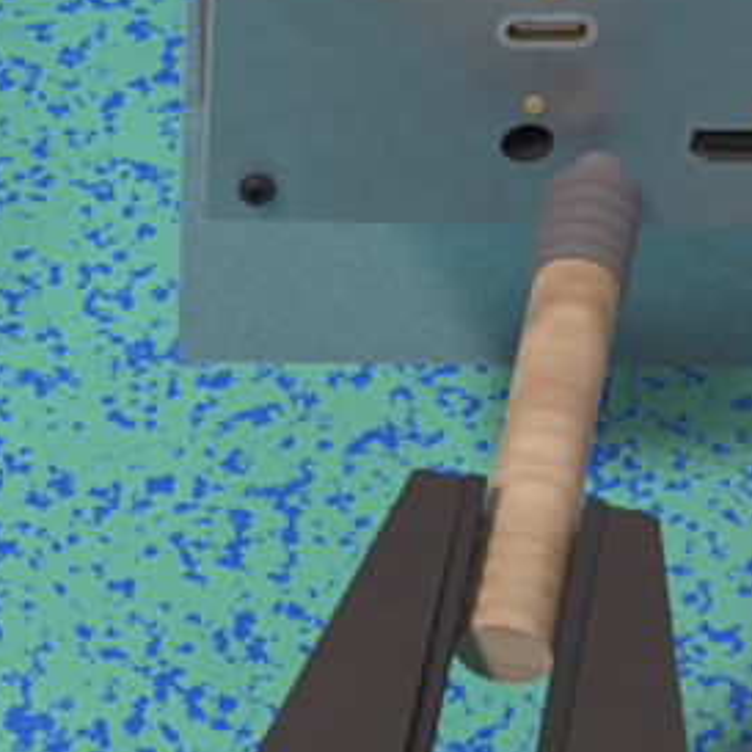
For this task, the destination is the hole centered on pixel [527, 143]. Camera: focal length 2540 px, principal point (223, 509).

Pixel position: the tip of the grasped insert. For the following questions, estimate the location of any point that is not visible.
(600, 166)
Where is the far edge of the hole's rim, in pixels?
(530, 162)
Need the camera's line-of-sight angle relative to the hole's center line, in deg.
45
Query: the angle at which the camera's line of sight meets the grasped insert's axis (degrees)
44
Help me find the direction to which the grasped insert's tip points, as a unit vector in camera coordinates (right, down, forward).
[0.23, -0.77, 0.59]
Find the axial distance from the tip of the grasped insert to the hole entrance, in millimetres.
3
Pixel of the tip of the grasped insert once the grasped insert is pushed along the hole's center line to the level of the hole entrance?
(597, 147)
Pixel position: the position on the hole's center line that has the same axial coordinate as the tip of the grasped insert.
(529, 162)
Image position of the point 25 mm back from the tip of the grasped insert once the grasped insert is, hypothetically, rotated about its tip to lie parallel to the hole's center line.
(625, 344)
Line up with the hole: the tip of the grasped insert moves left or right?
left
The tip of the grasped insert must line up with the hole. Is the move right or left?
left
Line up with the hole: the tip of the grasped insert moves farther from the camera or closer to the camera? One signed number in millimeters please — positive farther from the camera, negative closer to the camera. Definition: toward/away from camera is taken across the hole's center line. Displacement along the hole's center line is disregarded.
-2
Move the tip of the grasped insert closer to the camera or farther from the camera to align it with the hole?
closer
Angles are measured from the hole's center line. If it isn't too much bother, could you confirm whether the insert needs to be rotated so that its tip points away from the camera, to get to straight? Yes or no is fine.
No
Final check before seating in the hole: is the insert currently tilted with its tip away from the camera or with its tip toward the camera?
It is tilted with its tip 3° away from the camera.
